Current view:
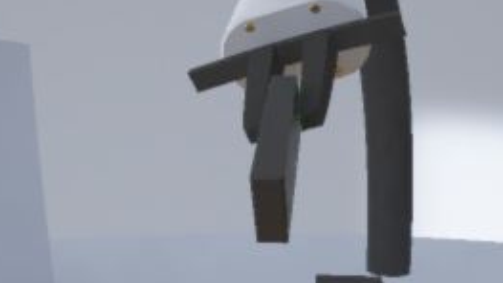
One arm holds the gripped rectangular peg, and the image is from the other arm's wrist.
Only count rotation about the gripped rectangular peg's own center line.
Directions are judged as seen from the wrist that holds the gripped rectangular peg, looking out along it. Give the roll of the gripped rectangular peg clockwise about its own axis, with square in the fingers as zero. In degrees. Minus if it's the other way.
-16
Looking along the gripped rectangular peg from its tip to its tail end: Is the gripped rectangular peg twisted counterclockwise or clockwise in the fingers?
Clockwise
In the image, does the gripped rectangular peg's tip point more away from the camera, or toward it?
Toward
